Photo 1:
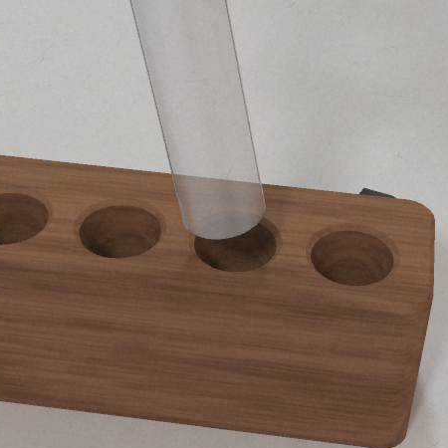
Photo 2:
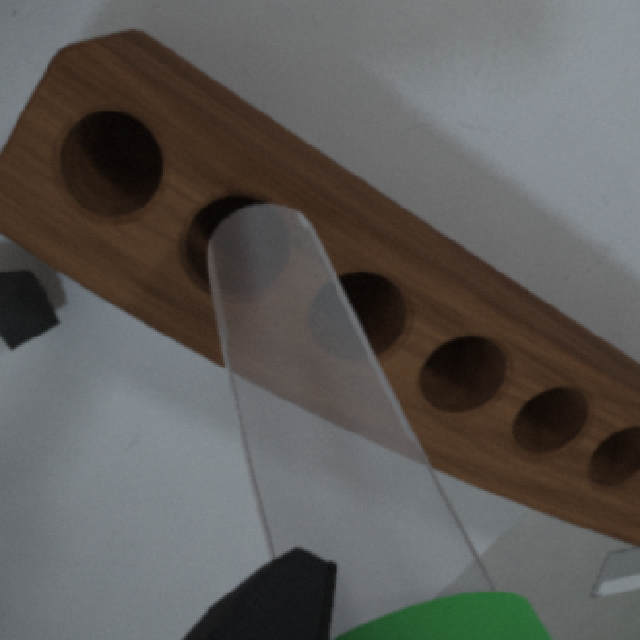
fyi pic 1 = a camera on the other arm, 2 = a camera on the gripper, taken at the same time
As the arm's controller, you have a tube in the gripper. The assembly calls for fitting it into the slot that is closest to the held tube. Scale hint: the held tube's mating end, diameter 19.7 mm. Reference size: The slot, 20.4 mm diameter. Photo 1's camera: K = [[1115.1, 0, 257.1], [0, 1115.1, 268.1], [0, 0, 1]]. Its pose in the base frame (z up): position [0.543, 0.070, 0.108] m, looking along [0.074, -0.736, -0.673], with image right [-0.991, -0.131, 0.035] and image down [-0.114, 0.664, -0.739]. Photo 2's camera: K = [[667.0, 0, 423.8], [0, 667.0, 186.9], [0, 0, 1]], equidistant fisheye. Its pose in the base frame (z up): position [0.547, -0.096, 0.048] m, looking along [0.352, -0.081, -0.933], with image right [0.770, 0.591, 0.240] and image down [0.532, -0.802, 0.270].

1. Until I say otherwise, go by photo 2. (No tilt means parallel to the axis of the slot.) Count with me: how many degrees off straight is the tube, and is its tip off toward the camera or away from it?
8.8 degrees, toward the camera.
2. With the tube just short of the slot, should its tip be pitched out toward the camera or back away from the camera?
Back away from the camera
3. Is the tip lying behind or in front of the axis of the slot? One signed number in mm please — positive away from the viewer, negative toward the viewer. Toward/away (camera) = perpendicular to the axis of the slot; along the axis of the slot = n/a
-4
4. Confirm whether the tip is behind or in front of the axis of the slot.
In front
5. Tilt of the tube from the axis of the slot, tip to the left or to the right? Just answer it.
Left
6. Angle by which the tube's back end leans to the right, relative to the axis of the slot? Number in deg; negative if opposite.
8.1
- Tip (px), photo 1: (225, 216)
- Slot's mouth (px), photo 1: (235, 240)
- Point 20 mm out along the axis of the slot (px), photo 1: (237, 175)
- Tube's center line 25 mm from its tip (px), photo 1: (205, 125)
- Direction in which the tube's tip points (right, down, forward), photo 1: [0.16, 0.78, 0.60]
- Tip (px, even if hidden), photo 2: (263, 252)
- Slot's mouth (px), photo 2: (237, 248)
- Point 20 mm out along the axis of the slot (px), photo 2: (235, 292)
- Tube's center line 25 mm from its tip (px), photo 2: (291, 340)
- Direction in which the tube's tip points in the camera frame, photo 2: [-0.36, -0.41, 0.84]
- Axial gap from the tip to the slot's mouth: 12 mm
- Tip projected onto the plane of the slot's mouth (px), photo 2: (262, 229)
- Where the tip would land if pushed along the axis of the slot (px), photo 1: (224, 254)
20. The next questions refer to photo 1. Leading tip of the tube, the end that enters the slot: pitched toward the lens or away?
Toward the lens
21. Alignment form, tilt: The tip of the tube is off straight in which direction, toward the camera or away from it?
The tip is off straight by 4.7° toward the camera.
